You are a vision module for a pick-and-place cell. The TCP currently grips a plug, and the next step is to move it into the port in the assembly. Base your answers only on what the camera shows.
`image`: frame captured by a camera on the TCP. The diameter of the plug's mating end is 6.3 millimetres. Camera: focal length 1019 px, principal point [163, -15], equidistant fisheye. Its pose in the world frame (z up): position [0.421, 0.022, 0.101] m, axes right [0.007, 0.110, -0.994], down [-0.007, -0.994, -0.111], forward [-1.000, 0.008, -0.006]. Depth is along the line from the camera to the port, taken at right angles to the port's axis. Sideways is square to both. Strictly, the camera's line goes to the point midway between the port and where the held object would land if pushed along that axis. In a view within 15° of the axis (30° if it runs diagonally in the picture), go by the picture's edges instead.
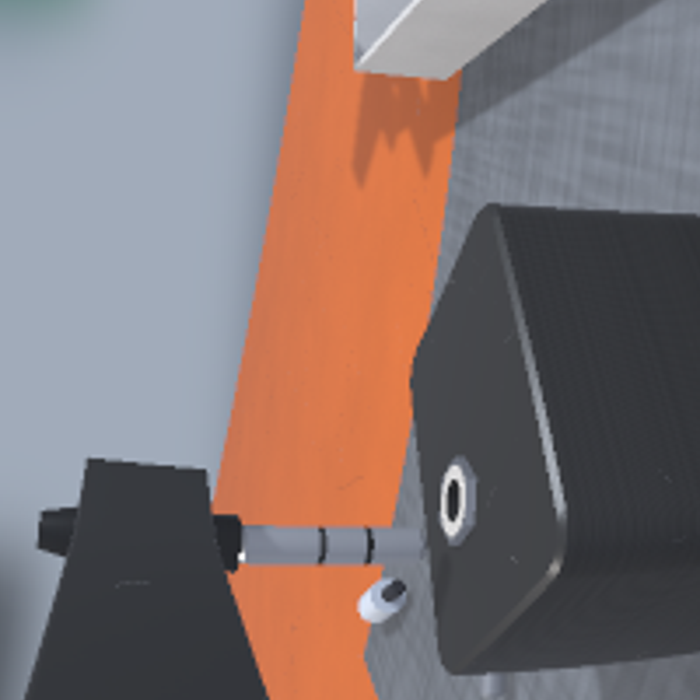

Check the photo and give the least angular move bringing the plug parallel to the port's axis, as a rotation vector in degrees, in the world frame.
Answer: [0, -3, 0]
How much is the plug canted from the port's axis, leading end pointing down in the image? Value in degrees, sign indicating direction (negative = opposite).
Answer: -1
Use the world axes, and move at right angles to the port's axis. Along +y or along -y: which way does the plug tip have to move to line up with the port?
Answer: +y
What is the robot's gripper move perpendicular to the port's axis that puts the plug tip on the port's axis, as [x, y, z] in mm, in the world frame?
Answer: [0.3, 8.6, 0.0]
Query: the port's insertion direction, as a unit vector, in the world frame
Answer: [0.00, 0.00, -1.00]
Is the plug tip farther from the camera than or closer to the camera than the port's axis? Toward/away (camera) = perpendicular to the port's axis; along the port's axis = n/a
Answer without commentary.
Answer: farther
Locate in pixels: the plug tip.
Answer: [421, 545]
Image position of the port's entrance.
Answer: [453, 500]
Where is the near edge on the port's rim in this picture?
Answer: [460, 500]
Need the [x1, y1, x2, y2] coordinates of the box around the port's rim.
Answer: [446, 479, 460, 522]
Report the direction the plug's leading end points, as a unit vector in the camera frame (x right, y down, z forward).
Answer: [0.99, 0.11, 0.05]
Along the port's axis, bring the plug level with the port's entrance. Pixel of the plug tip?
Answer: [442, 545]
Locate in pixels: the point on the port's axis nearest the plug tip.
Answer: [432, 500]
